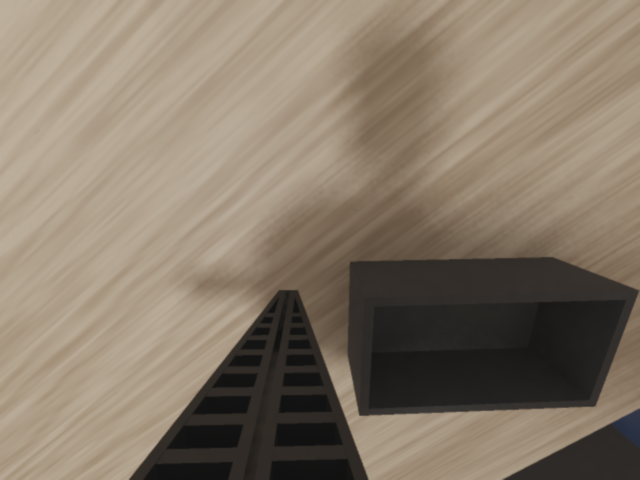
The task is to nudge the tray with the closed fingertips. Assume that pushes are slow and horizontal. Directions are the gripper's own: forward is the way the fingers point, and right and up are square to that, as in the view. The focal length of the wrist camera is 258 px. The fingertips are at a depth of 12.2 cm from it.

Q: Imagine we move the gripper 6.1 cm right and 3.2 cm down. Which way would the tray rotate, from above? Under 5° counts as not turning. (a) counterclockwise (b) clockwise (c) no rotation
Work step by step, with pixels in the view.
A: The push goes from [288, 301] to [409, 356].
In the view, it goes mostly right.
The center of mass is at [459, 324].
The push's line passes below the center of mass.
Pushing right, below the center of mass, turns it counterclockwise.
Answer: a

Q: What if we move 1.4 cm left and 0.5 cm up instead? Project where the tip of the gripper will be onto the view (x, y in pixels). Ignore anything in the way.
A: [257, 292]

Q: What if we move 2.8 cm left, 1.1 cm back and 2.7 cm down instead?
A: [225, 367]

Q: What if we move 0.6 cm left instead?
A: [275, 301]
